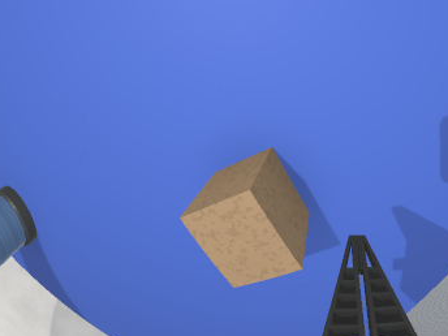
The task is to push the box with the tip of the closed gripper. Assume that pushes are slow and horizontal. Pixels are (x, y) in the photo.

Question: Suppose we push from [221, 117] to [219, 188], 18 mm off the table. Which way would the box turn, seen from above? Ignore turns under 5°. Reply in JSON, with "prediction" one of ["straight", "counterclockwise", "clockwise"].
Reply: {"prediction": "counterclockwise"}

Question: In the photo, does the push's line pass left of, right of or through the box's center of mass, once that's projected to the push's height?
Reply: Left of it
